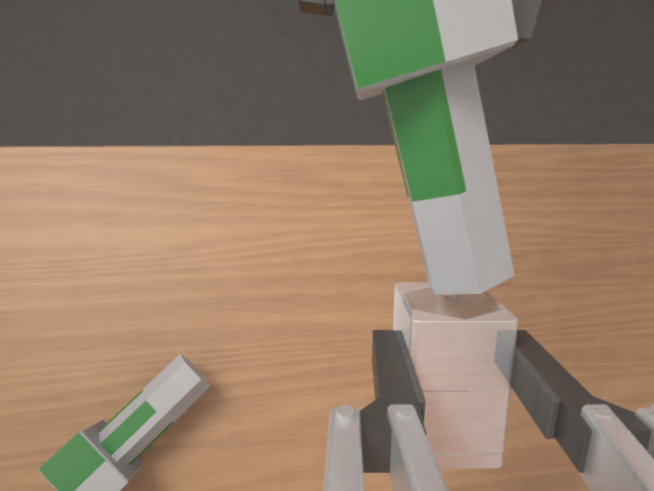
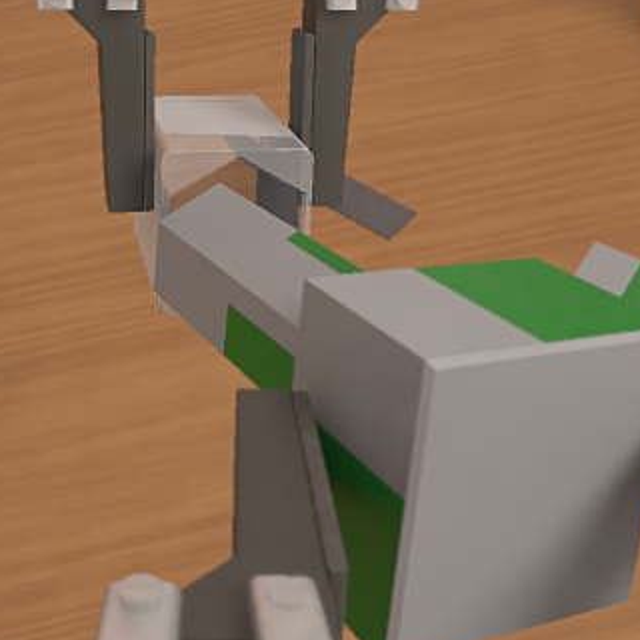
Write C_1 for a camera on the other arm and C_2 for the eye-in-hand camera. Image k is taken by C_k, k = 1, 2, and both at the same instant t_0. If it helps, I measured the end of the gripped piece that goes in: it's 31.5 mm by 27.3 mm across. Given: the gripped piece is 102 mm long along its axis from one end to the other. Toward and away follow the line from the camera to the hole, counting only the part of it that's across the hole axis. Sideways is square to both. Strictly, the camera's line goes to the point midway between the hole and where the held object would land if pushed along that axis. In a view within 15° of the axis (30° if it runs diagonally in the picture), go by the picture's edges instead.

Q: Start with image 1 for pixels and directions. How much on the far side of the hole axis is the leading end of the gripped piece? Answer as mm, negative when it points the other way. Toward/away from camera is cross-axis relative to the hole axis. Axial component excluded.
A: 3.1

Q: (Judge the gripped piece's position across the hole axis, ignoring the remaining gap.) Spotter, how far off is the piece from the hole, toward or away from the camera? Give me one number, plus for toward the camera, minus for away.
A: -3.1 mm

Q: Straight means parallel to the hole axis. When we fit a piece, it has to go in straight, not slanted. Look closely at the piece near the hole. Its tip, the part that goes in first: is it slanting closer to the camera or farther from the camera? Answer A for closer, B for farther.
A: B

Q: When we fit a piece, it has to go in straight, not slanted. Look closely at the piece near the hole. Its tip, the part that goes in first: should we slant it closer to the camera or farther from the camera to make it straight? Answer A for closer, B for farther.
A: A

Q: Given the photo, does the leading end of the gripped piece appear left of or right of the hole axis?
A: Right

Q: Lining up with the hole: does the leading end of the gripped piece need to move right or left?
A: Left

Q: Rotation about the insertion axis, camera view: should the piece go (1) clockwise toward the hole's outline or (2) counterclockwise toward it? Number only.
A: 2

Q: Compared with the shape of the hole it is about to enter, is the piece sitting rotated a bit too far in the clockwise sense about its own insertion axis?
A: Yes
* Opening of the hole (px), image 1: (449, 299)
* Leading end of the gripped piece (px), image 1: (468, 277)
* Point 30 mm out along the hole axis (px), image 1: (455, 216)
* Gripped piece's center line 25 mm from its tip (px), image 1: (453, 211)
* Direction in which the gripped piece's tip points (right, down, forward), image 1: [0.27, 0.93, 0.23]
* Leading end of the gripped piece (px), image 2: (213, 252)
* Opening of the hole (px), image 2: (236, 233)
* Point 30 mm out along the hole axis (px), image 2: (265, 285)
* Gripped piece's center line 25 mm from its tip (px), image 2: (268, 293)
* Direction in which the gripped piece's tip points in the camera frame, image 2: [-0.41, -0.23, 0.88]
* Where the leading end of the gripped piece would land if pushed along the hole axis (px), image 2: (207, 240)
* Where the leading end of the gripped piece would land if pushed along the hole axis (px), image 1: (466, 297)

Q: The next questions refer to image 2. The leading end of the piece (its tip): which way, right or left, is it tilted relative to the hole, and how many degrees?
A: Left, 14°

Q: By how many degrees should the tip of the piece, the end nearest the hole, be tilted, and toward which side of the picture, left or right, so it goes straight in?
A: 14° to the right
